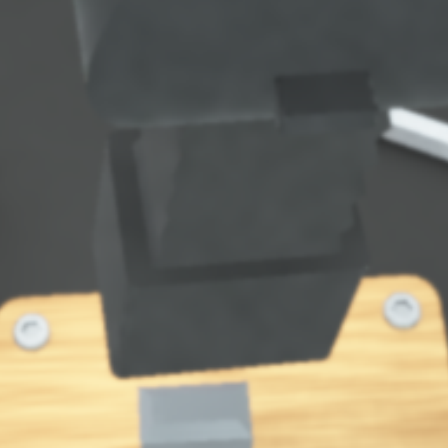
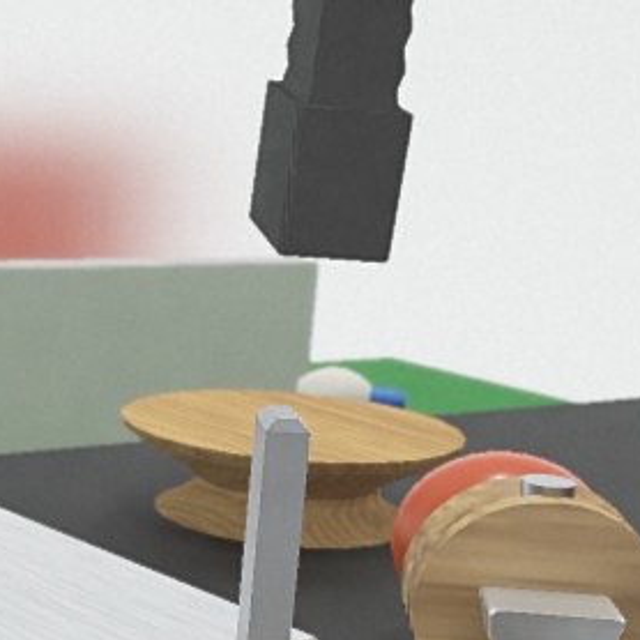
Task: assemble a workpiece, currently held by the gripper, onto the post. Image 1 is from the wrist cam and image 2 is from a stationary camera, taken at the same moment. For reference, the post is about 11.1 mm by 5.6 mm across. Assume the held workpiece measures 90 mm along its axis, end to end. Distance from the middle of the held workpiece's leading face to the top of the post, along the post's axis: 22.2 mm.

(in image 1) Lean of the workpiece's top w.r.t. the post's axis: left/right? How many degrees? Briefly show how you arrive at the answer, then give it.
Leading end at (209, 295)
30 mm back along its center line: (258, 114)
If it were straight, that would be at (204, 129)
The difference has a component of 55.3 px right
At about 13.52 px/mm, that's 55.3 / 13.52 = 4.1 mm
Its top leans asin(4.1 / 30) = 8° that way, so its leading end points left
Answer: Right, 8 degrees

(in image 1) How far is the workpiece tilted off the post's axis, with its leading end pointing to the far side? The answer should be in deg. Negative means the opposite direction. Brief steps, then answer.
Leading end at (209, 295)
30 mm back along its center line: (258, 114)
If it were straight, that would be at (204, 129)
The difference has a component of 14.6 px to the far side
At about 11.96 px/mm, that's 14.6 / 11.96 = 1.2 mm
Its top leans asin(1.2 / 30) = 2° that way, so its leading end points to the near side
Answer: -2

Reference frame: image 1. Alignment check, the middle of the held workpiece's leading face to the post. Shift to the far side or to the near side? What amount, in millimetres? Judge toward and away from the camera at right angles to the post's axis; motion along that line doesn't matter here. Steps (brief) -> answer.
Image 1: leading end at (209, 295), post at (194, 407)
Image 2: leading end at (316, 240), post at (283, 412)
Let g be the gap along the axis, d the offset away from image 1's camera, and s the offset to the right in image 1
s ≈ 1.9 mm
In image 1 it looks 9.2 mm out along the axis: 0.34 g + 0.94 d - 0.02 s = 9.2
In image 2 it looks 21.5 mm out along the axis: 0.98 g + 0.02 d - 0.19 s = 21.5
Solving: g = 22.3 mm, d = 1.8 mm
Answer: Near side, 1.8 mm
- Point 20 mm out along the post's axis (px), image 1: (189, 326)
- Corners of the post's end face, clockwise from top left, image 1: (151, 395), (235, 390), (237, 419), (152, 423)
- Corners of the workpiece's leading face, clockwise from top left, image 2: (246, 217), (351, 225), (390, 264), (277, 256)
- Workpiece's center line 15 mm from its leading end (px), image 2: (334, 118)
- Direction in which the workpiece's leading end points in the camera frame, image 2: [-0.10, 0.91, 0.40]
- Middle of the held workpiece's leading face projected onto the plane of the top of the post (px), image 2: (299, 416)
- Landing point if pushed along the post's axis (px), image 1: (212, 388)
